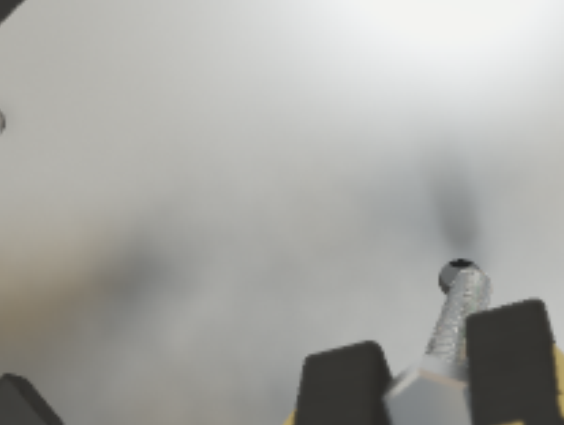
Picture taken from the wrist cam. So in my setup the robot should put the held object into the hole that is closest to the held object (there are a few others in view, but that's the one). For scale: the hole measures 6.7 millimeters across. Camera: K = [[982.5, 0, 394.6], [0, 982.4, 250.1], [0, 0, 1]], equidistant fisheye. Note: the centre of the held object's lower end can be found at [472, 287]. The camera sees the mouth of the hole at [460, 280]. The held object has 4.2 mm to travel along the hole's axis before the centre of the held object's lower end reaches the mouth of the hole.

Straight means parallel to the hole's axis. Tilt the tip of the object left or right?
Left
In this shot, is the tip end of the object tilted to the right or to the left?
It's tilted to the right.
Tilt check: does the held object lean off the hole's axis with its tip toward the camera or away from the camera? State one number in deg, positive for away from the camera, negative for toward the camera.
+2
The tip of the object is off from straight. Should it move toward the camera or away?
toward
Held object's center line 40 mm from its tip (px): [433, 406]
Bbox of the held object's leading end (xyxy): [452, 268, 491, 305]
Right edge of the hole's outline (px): [483, 279]
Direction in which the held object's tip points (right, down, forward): [0.18, -0.28, 0.94]
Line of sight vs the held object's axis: 20°
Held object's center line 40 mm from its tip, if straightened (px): [476, 420]
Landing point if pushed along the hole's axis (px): [471, 276]
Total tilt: 7°
